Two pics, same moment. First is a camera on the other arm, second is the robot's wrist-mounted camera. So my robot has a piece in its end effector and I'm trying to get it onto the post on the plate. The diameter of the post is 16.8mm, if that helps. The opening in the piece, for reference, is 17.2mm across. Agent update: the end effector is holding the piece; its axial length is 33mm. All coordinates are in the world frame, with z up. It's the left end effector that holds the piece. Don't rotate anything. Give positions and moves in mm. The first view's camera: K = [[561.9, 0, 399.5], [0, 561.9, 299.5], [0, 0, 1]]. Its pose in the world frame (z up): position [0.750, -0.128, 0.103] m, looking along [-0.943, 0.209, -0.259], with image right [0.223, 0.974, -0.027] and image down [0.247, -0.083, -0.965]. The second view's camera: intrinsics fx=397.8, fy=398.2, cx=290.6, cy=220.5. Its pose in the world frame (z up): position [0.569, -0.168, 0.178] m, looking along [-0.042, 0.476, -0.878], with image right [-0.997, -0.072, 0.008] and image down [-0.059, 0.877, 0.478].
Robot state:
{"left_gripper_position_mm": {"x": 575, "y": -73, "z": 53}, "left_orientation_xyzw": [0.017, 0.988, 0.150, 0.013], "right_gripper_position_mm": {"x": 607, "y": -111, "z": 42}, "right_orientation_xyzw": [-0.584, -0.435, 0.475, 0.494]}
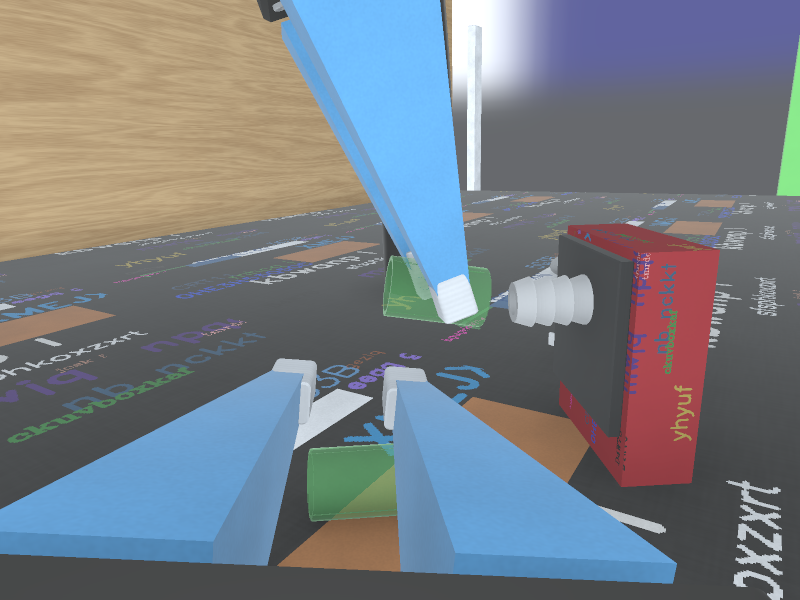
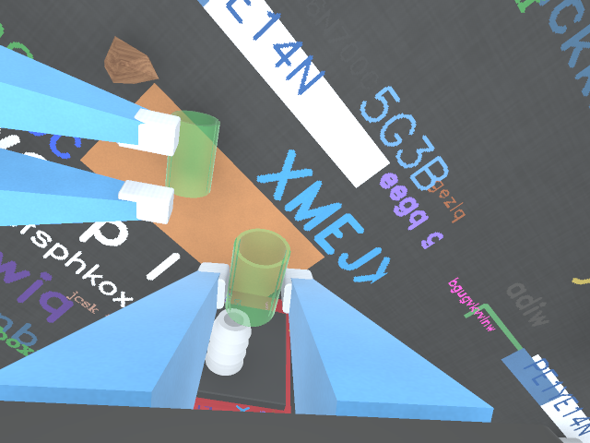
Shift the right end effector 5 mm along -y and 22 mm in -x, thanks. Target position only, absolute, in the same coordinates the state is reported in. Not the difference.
{"x": 585, "y": -116, "z": 42}

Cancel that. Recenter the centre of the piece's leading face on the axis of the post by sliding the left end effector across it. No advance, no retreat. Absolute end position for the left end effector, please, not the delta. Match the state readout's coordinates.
{"x": 580, "y": -74, "z": 52}
